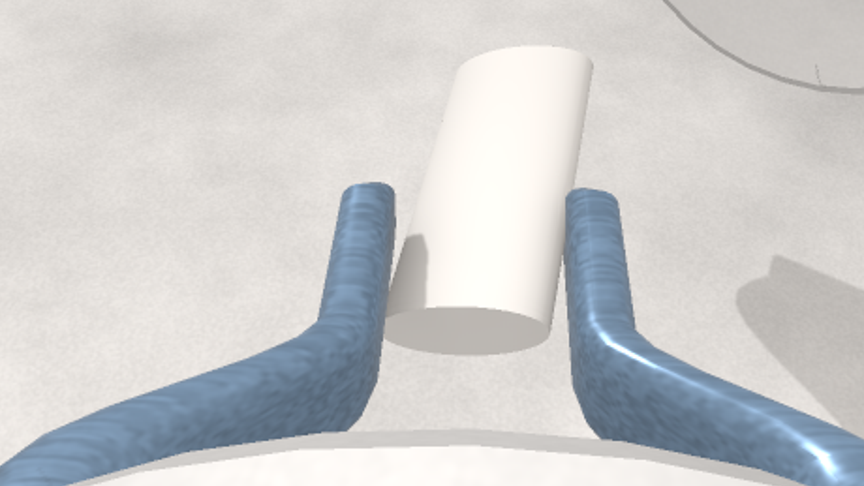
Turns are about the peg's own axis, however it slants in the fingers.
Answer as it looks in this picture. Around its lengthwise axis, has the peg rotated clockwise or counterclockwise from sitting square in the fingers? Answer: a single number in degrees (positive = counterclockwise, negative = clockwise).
+20

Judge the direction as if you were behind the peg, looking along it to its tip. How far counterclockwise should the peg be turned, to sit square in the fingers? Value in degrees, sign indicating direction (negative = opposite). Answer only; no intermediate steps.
-20
